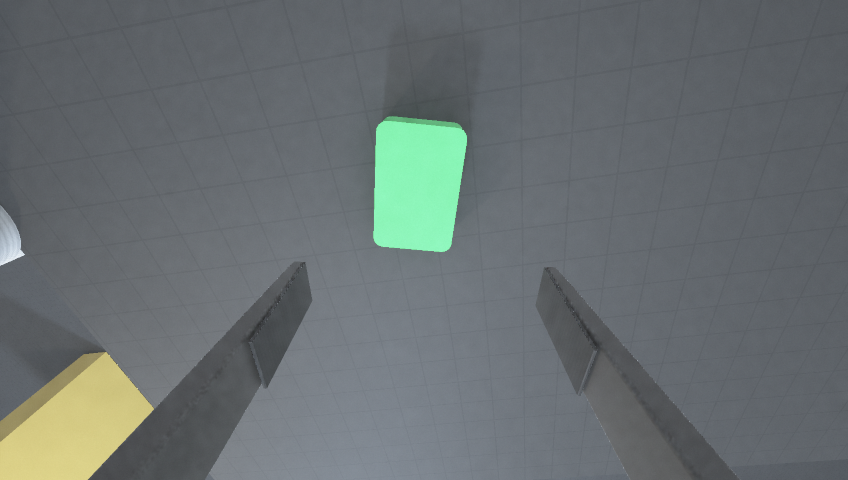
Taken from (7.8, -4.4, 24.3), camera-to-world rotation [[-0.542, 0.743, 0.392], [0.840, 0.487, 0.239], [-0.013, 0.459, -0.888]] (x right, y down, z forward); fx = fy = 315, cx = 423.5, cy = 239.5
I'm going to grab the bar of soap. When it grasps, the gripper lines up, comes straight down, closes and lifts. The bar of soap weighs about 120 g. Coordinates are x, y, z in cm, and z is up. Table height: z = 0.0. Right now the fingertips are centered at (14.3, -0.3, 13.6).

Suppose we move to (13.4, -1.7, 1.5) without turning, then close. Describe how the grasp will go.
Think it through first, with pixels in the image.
Open fingertips: (351, 170) and (481, 173)
Their height above the table: 1.5 cm
Way in: clear.
The fingers overlap it by 1.2 cm from their tips.
Width at the pads: 6.0 cm
Once gripped, the pads press on it head-on.
Weight: about 120 g
Center of mass: (417, 186), 1.2 cm horizontally from the middle of where it's gripped
The pads can hold that.
Answer: It's held firmly, and lifts cleanly.

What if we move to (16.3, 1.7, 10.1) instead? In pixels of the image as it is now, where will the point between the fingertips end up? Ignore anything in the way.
(436, 290)

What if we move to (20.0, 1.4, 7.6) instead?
(400, 303)

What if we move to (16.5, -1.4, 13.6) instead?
(376, 309)

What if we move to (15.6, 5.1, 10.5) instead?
(493, 313)
